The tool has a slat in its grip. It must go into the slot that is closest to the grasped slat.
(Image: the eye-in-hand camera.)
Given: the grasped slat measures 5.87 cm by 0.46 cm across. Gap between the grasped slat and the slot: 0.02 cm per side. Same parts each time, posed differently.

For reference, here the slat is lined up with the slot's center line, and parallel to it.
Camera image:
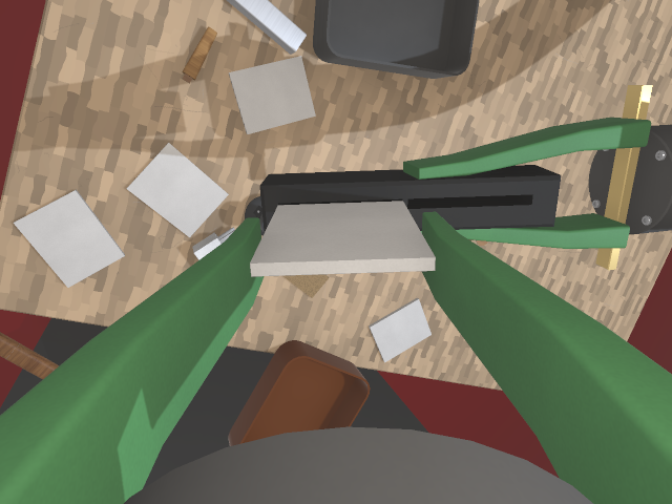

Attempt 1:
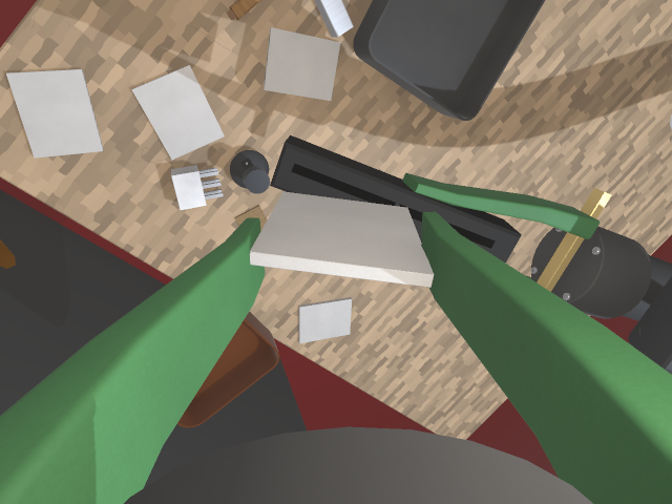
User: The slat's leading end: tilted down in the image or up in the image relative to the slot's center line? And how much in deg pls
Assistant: up, 1°
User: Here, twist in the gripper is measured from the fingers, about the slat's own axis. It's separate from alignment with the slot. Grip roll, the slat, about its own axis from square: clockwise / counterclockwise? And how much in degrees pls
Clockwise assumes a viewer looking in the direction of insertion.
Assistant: clockwise, 9°

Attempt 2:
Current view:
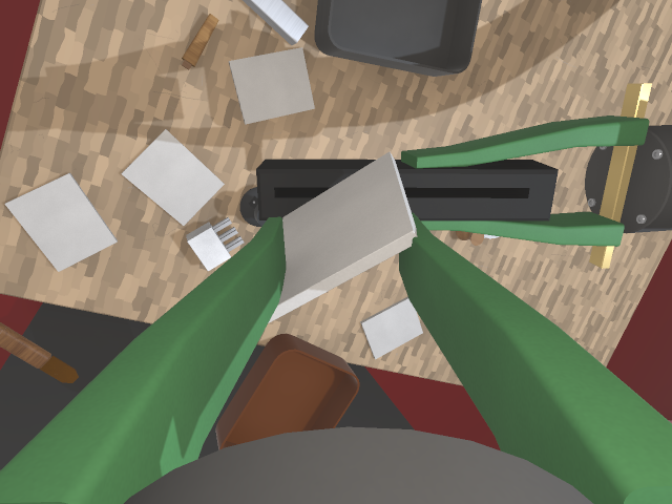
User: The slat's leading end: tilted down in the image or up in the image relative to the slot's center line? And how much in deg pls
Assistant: up, 11°
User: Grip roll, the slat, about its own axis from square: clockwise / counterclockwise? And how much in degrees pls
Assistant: counterclockwise, 32°
